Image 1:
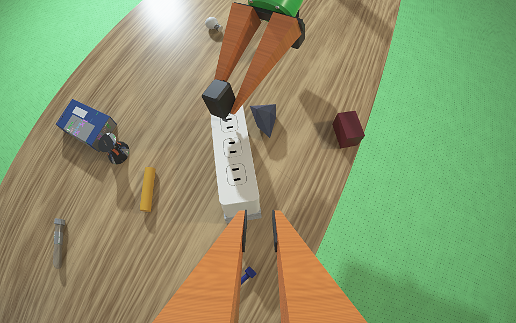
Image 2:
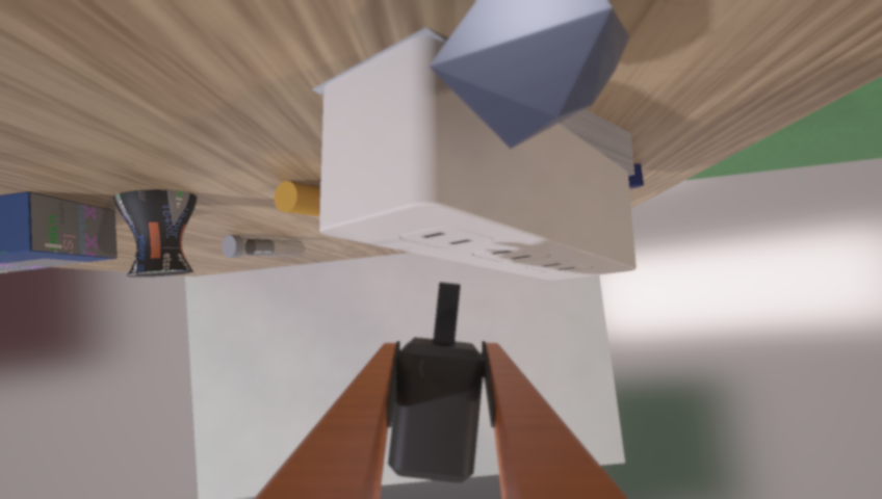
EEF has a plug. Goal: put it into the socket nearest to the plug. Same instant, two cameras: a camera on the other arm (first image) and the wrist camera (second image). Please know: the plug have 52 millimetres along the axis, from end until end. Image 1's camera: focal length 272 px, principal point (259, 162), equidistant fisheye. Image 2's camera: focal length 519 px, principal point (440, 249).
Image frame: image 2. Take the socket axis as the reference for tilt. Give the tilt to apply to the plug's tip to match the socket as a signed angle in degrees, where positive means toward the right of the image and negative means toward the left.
-7°
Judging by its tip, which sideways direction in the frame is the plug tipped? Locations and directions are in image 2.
Right
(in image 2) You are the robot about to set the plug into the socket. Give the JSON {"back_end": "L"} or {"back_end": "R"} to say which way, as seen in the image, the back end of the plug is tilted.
{"back_end": "L"}
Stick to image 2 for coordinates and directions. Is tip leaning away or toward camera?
toward
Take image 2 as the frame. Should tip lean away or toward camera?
away
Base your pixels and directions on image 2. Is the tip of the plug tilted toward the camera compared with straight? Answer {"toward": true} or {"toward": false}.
{"toward": true}
